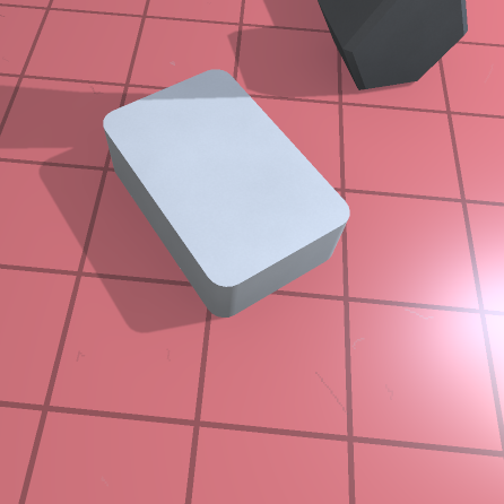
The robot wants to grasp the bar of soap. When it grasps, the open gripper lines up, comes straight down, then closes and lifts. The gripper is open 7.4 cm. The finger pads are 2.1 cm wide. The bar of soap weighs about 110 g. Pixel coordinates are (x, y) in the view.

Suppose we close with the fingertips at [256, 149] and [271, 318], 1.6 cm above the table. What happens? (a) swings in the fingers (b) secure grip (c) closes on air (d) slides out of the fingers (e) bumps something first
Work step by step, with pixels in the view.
Way in: a finger hits the bar of soap at [280, 131].
Answer: e
